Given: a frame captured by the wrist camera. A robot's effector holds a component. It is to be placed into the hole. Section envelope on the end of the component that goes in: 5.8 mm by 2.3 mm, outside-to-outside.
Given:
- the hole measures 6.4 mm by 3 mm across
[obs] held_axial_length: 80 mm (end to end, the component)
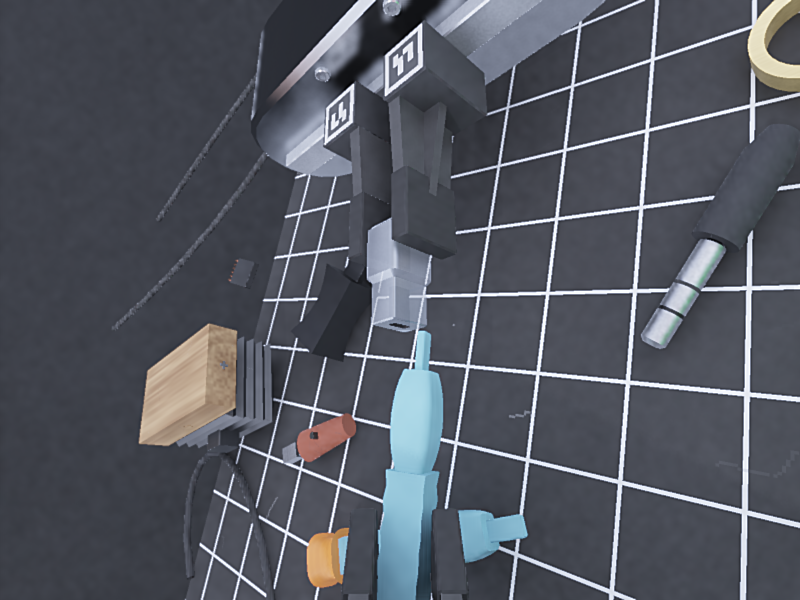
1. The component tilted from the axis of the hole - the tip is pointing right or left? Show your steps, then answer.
Tip at [424, 332]
50 mm back along its center line: [408, 529]
If it were straight, that would be at [428, 533]
The difference has a component of 19.9 px left
At about 4.06 px/mm, that's 19.9 / 4.06 = 4.9 mm
Its back end leans asin(4.9 / 50) = 6° that way, so its tip points right
Answer: right
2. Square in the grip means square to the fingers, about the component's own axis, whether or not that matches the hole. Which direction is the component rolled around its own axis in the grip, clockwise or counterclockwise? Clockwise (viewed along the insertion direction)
counterclockwise
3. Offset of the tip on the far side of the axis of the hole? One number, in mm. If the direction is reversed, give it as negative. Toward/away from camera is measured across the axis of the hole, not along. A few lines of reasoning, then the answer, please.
Tip at [424, 332], hole at [399, 325]
Gap along the axis ≈ 1.8 mm
Pushed straight in, it lands at [424, 326]
Its miss has a component of 0.8 px away from the camera
Scale that way ≈ 0.94 px/mm
Offset = 0.8 / 0.94 = 0.9 mm
Answer: 0.9
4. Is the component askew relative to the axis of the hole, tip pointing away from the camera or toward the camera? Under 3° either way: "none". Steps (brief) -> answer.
If it were straight, the component would be seen about 76° from end-on
It's seen about 81° from end-on
Its back end leans 81 - 76 = 5° away from the camera, so its tip points toward the camera
Answer: toward
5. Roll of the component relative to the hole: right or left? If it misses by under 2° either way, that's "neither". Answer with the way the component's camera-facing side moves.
right
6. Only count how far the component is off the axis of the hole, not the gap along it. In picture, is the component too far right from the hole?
Yes
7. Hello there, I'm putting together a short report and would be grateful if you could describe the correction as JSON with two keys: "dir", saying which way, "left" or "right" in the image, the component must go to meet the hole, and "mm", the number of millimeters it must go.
{"dir": "left", "mm": 6.9}
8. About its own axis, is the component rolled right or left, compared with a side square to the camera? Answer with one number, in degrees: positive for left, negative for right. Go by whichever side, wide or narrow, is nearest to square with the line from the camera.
20
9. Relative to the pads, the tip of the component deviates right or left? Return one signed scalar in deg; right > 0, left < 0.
5
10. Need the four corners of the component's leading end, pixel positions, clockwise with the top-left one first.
[417, 330], [425, 331], [431, 334], [424, 334]
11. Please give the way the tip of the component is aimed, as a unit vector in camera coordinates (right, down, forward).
[0.09, -0.97, 0.23]
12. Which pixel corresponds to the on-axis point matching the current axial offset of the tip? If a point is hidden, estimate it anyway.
[399, 332]
